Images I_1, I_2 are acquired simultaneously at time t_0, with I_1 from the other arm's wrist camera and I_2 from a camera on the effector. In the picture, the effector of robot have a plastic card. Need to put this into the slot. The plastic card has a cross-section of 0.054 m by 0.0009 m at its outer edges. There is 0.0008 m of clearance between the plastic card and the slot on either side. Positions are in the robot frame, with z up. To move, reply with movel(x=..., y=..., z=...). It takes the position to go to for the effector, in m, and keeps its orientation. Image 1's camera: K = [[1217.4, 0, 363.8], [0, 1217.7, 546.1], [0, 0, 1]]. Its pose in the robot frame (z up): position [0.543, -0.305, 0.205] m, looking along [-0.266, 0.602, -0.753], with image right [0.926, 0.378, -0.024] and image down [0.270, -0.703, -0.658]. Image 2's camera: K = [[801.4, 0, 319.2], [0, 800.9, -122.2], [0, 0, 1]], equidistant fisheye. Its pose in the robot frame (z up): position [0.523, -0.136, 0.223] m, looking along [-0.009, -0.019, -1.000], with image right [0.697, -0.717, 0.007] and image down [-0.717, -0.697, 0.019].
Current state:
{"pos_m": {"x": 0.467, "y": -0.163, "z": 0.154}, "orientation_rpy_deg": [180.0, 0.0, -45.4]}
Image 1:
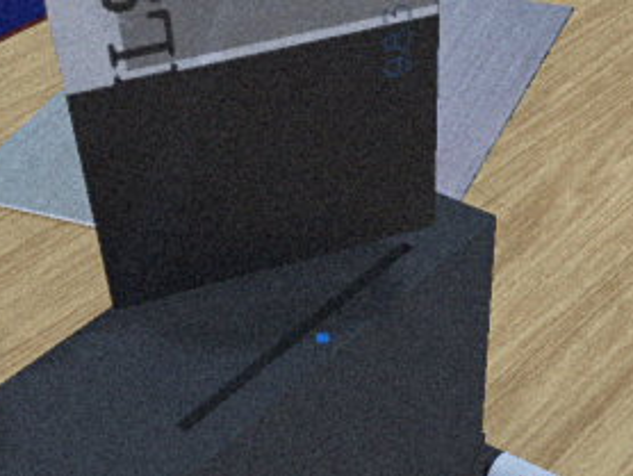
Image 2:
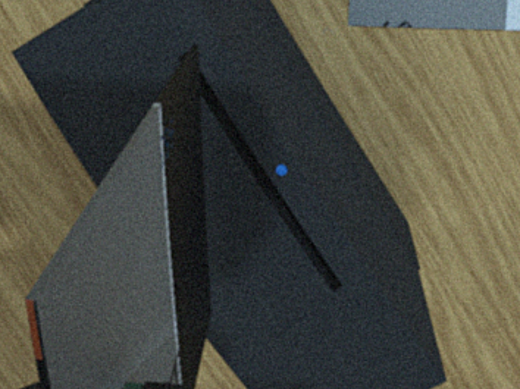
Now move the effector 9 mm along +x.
movel(x=0.476, y=-0.163, z=0.154)
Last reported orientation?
[180.0, 0.0, -45.4]
